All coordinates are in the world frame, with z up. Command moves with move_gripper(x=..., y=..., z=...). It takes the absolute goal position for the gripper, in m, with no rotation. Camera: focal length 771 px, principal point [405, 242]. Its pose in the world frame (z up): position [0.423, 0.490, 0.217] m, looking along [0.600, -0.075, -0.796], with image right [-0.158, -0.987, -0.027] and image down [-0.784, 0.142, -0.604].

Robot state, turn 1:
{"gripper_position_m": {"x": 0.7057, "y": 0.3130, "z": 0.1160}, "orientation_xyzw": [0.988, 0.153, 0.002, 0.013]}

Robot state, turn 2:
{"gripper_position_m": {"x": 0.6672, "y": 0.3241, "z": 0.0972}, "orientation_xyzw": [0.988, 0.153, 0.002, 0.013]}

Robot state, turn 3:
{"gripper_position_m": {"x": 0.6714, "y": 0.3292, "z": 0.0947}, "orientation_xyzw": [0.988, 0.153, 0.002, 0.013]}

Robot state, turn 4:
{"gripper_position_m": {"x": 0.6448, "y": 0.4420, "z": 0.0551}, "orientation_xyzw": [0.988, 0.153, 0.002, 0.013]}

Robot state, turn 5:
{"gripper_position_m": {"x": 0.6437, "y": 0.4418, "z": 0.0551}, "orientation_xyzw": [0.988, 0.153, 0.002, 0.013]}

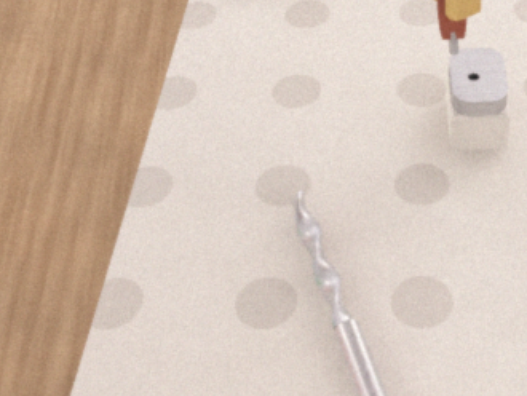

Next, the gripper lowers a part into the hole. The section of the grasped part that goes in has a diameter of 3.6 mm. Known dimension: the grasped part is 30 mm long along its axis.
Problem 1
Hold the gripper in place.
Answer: move_gripper(x=0.6437, y=0.4418, z=0.0551)
